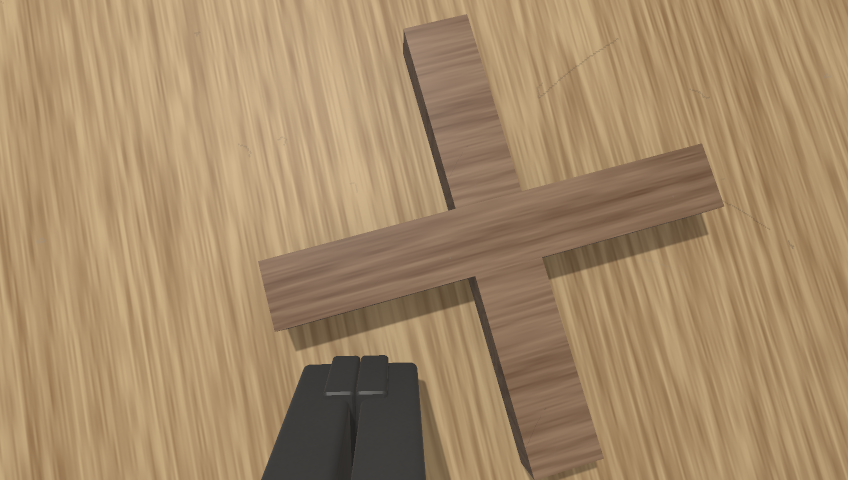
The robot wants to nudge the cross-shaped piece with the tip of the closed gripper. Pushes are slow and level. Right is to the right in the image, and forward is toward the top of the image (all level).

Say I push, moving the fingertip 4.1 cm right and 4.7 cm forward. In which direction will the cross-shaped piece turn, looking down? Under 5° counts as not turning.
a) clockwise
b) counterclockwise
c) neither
c
